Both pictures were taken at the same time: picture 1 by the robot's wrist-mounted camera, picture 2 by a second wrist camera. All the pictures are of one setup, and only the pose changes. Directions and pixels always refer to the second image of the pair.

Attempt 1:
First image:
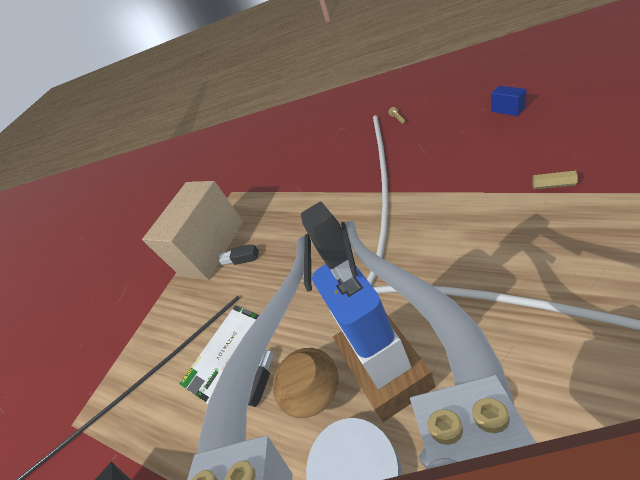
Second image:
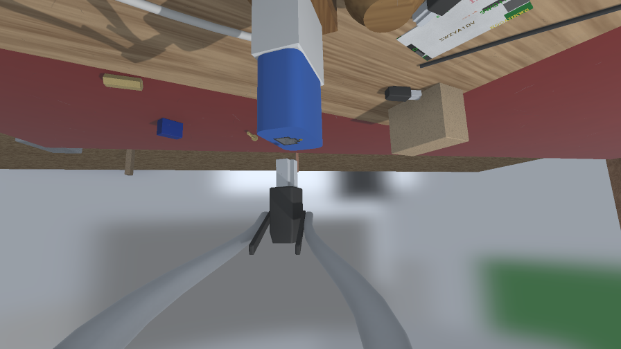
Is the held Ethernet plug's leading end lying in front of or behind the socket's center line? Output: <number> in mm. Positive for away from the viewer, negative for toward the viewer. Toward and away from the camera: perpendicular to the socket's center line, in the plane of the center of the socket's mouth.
-0.1
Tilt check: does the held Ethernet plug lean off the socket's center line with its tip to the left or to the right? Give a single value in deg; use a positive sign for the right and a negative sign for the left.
0
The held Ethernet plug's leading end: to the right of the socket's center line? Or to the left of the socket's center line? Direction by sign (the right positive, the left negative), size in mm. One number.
-0.2
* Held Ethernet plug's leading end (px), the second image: [286, 160]
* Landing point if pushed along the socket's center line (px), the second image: [286, 141]
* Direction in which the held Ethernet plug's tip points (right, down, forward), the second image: [-0.03, -0.99, 0.16]

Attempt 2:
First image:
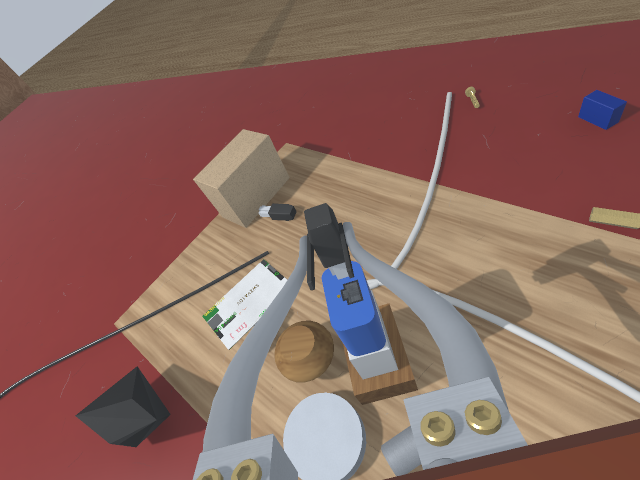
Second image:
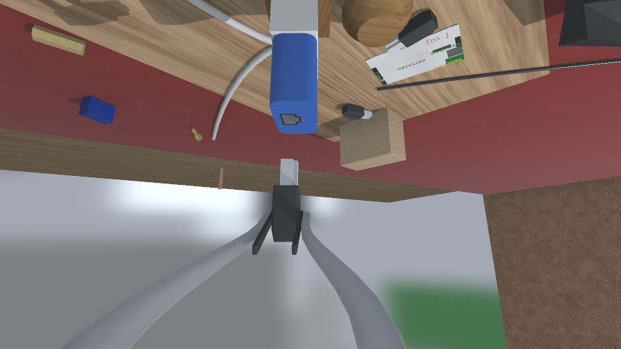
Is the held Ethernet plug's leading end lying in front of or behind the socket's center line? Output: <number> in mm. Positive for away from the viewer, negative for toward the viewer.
0.0
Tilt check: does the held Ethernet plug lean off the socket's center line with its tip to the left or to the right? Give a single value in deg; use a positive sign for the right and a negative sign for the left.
0
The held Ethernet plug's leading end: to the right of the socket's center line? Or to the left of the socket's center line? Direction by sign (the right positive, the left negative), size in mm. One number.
0.0
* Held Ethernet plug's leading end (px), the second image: [288, 161]
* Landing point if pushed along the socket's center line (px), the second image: [289, 119]
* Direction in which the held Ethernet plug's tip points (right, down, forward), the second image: [0.00, -0.97, 0.25]
